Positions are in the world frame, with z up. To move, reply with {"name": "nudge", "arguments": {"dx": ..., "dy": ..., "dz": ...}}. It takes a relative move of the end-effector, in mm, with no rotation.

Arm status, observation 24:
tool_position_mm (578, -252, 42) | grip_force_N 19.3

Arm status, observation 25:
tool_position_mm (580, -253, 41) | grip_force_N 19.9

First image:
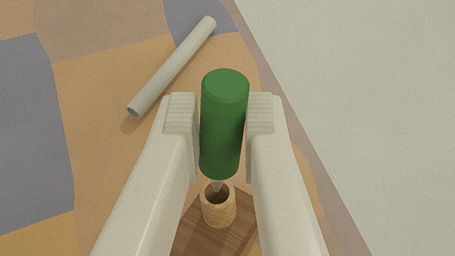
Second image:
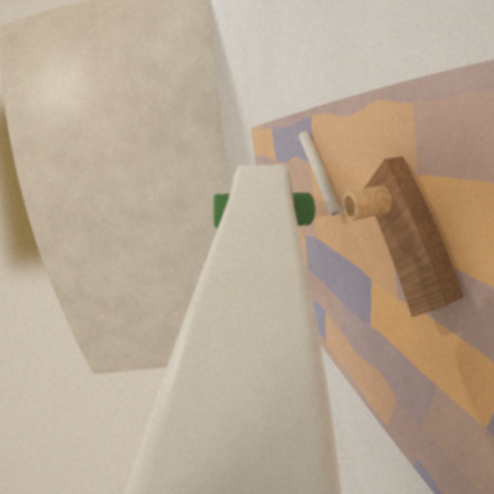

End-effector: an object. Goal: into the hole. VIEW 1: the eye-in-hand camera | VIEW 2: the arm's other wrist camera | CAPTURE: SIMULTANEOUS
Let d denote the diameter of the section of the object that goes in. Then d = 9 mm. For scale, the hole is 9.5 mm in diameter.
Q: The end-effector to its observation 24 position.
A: {"name": "nudge", "arguments": {"dx": -2, "dy": 1, "dz": 1}}

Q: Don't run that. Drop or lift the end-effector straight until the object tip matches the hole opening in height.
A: {"name": "nudge", "arguments": {"dx": 0, "dy": 0, "dz": -2}}
